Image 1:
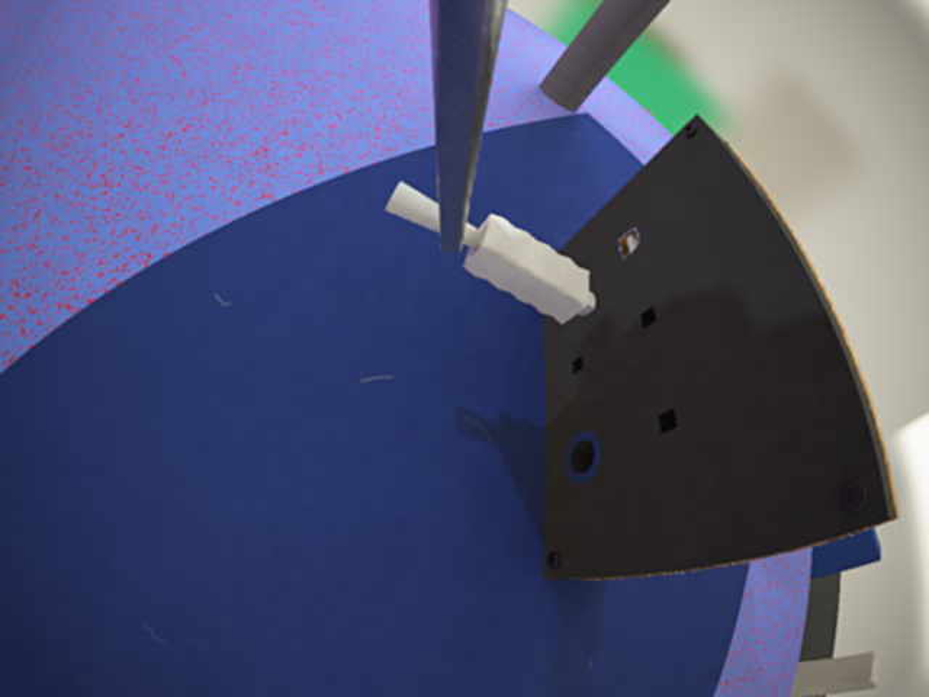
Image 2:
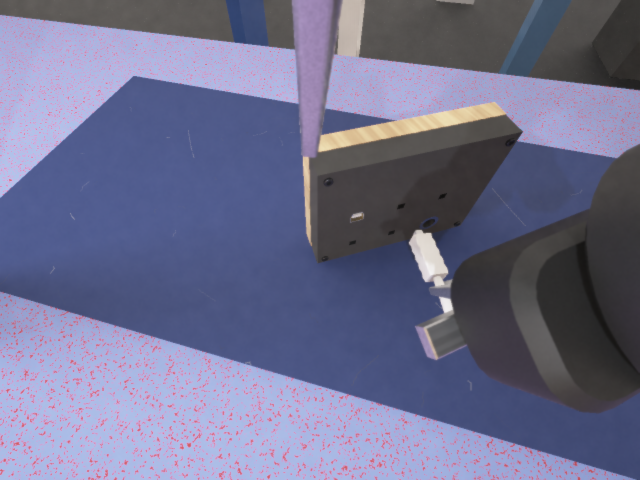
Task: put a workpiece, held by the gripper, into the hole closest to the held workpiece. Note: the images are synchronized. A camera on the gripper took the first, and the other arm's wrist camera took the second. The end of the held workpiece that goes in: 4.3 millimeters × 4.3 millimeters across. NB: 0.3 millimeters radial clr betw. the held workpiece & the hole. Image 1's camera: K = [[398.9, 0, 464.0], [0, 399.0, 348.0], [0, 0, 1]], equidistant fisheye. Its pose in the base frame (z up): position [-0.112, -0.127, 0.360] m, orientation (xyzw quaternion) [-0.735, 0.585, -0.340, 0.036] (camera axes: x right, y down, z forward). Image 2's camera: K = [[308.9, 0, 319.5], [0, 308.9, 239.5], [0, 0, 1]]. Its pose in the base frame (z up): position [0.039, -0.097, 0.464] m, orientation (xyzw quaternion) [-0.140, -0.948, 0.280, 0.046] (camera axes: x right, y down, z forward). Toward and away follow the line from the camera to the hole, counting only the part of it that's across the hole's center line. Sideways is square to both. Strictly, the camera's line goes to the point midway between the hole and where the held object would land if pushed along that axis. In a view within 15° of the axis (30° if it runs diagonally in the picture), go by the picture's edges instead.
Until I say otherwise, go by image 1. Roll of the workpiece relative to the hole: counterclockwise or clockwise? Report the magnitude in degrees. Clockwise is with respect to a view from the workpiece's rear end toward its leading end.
Unclear from this view: somewhere between 27° clockwise and 6° counterclockwise. A closer look or another angle would help.

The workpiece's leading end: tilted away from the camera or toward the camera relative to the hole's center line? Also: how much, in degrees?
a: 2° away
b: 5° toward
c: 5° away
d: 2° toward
b

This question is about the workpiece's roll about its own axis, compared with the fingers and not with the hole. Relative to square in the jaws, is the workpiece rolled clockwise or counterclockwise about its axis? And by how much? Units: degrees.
Unclear from this view: somewhere between 9° clockwise and 23° counterclockwise. A closer look or another angle would help.

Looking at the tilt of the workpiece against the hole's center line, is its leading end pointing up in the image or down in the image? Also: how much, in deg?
5° down

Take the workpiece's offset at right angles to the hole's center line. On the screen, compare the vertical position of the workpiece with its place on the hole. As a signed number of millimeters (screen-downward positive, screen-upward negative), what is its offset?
+4.6 mm

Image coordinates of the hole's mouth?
(648, 317)

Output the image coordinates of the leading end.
(590, 306)

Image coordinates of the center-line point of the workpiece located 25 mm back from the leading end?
(504, 255)

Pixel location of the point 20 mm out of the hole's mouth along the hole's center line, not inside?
(594, 287)

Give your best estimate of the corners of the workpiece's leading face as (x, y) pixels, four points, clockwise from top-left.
(586, 304), (594, 298), (594, 308), (585, 315)

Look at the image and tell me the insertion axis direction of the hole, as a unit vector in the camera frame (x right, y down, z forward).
[0.89, 0.31, 0.34]

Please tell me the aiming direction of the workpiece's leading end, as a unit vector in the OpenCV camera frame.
[0.86, 0.41, 0.28]

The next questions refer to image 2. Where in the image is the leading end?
(417, 231)

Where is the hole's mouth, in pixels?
(400, 206)

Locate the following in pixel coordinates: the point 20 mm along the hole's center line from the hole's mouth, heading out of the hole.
(415, 231)

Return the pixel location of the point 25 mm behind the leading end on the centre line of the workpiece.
(432, 266)

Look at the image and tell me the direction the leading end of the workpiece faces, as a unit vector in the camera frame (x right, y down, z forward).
[-0.18, -0.82, 0.54]

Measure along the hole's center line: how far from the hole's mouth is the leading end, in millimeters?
18.8 mm

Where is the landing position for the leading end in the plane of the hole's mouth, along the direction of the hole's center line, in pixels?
(403, 208)

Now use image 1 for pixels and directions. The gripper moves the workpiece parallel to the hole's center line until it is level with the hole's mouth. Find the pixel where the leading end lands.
(640, 332)

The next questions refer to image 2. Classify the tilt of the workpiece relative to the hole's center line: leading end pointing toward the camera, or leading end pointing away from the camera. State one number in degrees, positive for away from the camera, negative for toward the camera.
4

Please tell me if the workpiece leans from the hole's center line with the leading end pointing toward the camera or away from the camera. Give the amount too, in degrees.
4° away
